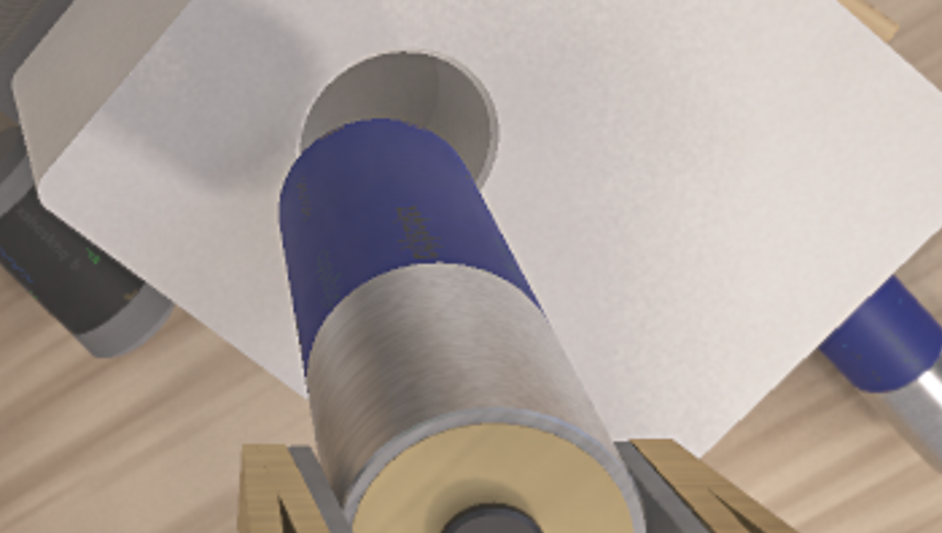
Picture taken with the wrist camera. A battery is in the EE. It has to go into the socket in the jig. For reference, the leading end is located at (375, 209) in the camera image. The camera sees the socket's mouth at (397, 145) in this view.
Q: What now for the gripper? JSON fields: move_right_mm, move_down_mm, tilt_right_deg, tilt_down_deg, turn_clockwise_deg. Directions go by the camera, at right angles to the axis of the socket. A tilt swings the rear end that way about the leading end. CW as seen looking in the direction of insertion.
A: {"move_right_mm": 4.2, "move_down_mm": -3.4, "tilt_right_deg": 9, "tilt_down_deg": 2, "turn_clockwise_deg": 0}
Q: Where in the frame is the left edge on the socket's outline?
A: (302, 145)
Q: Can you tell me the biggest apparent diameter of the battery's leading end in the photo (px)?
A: 198 px
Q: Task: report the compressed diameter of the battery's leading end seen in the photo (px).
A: 180 px
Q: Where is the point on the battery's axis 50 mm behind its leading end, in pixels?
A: (453, 439)
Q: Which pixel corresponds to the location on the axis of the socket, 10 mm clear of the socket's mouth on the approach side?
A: (426, 178)
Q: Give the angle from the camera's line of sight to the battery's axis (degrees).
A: 19°
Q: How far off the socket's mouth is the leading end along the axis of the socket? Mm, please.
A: 9 mm
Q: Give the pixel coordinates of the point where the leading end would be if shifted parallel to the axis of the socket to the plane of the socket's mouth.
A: (351, 177)
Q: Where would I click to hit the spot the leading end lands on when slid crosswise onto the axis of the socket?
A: (423, 175)
